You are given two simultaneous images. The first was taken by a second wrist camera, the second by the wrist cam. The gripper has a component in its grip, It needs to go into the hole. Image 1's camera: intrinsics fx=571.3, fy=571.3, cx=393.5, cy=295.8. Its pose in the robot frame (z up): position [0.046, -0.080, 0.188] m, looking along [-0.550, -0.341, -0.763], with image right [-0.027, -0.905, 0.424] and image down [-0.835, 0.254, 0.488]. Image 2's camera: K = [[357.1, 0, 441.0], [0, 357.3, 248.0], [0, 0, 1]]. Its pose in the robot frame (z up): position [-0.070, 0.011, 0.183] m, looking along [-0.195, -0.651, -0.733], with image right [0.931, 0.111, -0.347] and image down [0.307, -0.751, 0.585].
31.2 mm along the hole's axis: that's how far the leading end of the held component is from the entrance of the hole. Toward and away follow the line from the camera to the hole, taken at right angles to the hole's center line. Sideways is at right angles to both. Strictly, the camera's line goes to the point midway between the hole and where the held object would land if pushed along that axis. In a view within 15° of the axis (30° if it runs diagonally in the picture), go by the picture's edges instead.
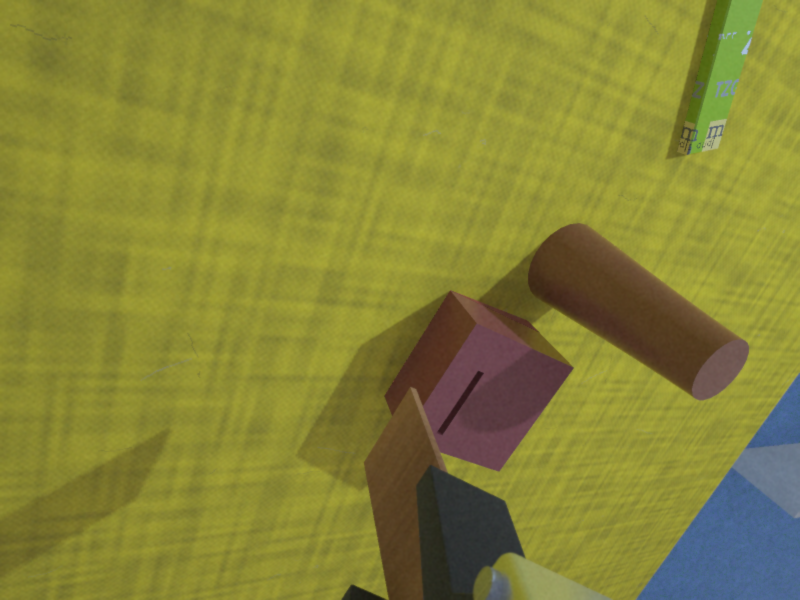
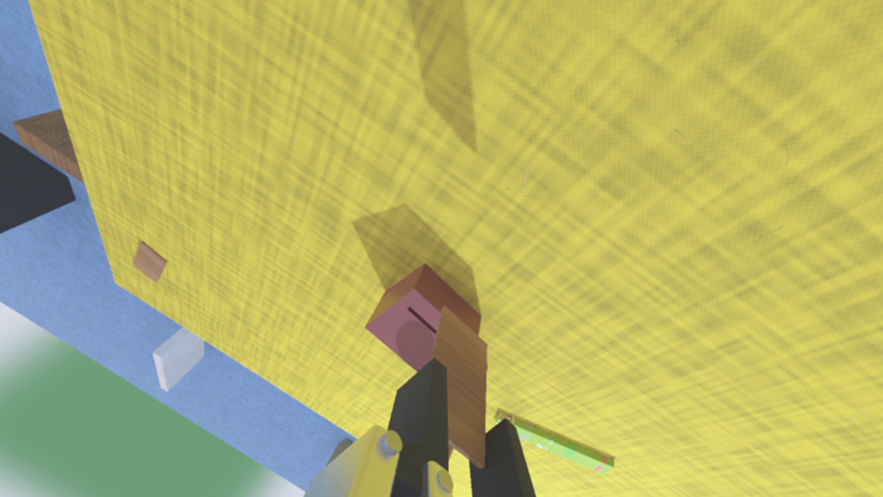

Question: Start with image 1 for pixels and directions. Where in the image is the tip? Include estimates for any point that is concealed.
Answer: [389, 426]

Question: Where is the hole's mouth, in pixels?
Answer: [459, 403]

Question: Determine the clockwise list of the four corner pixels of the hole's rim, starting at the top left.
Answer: [478, 370], [484, 373], [442, 435], [436, 433]

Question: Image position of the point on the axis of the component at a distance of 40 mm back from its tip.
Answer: [415, 523]

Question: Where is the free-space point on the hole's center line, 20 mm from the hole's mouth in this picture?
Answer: [479, 436]

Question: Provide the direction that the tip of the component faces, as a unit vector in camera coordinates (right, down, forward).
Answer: [-0.16, -0.38, 0.91]

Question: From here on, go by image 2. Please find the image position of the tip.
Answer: [465, 326]

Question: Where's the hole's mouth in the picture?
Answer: [426, 323]

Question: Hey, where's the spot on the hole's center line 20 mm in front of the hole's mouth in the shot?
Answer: [417, 346]

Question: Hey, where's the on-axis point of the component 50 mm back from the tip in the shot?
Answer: [455, 412]

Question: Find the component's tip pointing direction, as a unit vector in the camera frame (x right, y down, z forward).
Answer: [0.13, -0.42, 0.90]

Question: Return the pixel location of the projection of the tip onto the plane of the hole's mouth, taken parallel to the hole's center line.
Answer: [472, 289]

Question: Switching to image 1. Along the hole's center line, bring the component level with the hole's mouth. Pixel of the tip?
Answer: [368, 371]

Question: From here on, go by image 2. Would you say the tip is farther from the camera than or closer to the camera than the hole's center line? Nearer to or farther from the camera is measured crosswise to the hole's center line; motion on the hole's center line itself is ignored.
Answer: closer

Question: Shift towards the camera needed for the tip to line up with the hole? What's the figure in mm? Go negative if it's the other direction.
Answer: -34.2

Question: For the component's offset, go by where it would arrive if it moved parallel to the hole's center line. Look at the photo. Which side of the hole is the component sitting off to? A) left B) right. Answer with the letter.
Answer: B

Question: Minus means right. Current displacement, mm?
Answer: -20.4 mm

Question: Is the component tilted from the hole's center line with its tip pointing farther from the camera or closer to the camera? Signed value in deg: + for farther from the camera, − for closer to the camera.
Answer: +4

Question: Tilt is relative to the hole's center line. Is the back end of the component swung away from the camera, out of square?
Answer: No
